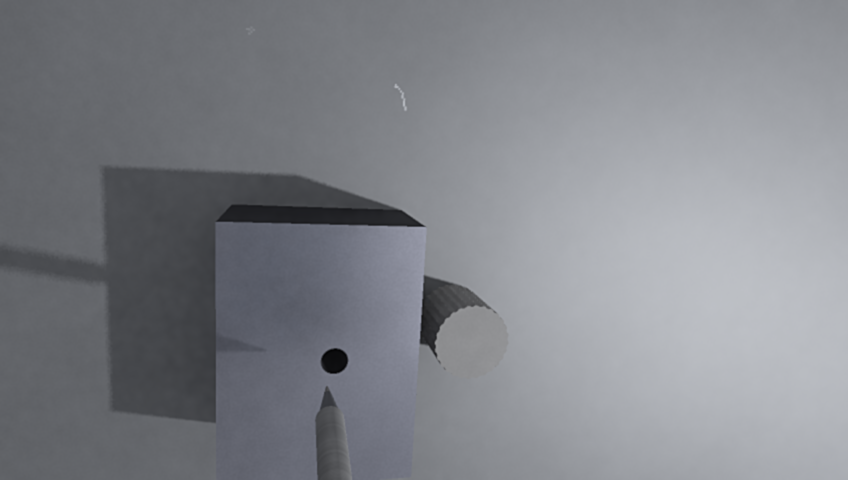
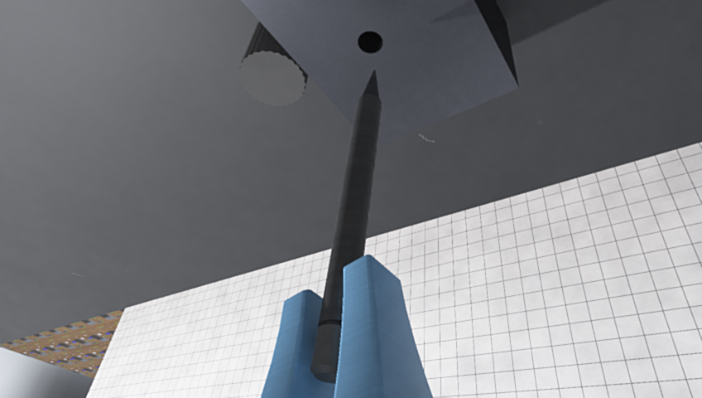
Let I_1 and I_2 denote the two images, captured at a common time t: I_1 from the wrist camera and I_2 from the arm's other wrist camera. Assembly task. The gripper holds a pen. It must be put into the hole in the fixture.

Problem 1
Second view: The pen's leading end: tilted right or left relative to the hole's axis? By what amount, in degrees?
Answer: Right, 1 deg
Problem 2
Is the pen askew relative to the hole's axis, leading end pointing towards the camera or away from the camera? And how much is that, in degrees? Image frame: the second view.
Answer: Away, 3 deg
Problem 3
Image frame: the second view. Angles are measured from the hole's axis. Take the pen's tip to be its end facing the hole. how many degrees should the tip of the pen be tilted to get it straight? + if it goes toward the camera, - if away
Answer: +3°
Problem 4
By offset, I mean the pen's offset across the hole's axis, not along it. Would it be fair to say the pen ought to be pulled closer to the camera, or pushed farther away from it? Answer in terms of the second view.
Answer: pushed
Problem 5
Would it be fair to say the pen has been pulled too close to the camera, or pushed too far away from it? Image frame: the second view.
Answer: pulled
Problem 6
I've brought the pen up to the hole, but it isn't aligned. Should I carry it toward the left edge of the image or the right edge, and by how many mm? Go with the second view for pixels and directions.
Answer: The left edge, 3 mm
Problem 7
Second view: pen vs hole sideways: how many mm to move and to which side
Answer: 3 mm, left
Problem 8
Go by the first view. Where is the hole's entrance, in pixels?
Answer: (334, 361)
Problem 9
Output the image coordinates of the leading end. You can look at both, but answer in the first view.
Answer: (326, 387)
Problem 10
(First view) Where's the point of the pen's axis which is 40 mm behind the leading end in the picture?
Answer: (334, 472)
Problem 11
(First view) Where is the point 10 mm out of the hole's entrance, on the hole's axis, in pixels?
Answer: (336, 373)
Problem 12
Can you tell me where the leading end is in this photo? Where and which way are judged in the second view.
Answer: (374, 70)
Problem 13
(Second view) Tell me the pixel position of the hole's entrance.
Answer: (370, 42)
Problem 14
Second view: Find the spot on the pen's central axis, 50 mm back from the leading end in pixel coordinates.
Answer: (357, 184)
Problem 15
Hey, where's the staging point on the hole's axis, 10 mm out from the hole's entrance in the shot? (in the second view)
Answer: (368, 59)
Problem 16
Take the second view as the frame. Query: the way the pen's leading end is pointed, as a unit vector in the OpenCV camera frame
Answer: [0.12, -0.75, 0.65]
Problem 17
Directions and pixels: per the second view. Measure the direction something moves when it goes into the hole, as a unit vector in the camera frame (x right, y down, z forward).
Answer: [0.10, -0.78, 0.61]
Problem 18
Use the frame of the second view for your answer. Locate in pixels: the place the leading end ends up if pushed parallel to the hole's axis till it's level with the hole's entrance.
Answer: (378, 37)
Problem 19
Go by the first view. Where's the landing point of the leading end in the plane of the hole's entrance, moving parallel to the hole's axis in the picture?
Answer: (323, 361)
